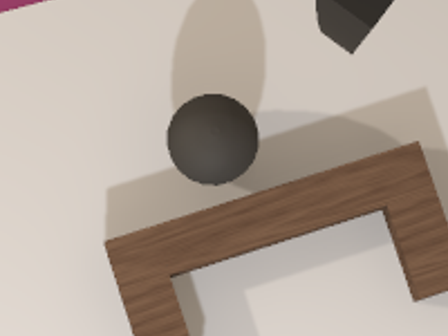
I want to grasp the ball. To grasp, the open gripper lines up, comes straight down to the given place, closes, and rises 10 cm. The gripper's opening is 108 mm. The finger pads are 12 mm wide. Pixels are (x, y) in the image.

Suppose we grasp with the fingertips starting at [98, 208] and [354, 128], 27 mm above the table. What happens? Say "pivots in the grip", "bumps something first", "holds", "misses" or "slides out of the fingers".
slides out of the fingers
